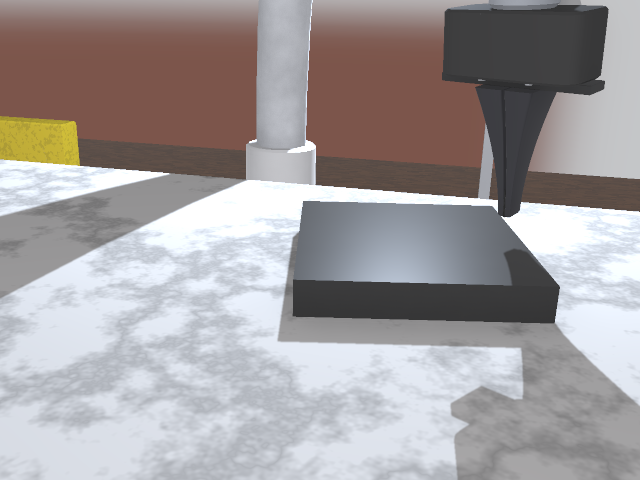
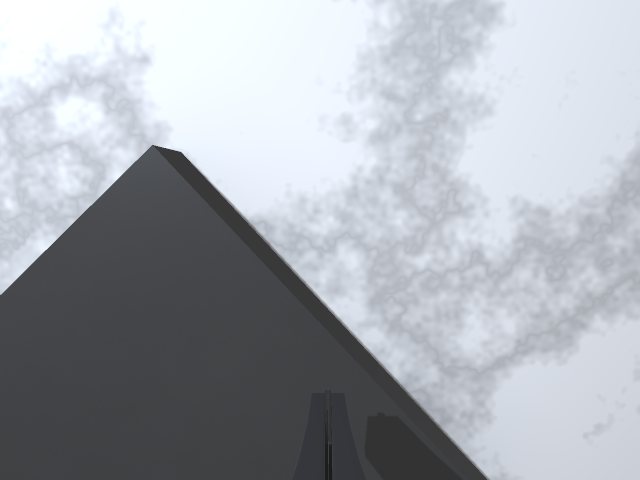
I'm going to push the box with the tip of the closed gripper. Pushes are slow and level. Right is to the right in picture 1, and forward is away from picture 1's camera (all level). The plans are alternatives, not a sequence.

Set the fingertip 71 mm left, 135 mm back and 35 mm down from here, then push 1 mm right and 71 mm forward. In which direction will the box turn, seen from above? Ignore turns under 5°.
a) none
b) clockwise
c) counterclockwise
a

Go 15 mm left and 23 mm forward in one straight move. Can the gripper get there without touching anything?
Yes.

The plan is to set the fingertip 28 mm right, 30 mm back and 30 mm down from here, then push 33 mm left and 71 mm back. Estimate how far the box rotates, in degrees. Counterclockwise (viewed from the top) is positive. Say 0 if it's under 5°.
-10

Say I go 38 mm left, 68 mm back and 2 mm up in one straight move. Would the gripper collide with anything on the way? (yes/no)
no

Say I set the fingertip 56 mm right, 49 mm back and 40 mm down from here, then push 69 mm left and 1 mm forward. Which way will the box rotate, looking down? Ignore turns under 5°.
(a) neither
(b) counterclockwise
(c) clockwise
c

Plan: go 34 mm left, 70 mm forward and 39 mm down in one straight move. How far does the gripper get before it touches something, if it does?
About 45 mm

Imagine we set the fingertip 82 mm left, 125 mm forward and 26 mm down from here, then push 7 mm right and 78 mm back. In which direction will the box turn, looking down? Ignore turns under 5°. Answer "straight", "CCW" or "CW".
straight

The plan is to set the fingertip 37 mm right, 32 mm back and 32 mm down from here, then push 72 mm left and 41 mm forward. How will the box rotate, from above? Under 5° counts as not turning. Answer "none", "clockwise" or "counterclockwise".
counterclockwise

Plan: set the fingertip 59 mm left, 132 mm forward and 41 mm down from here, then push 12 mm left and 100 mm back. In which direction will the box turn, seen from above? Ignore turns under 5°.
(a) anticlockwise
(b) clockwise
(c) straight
c
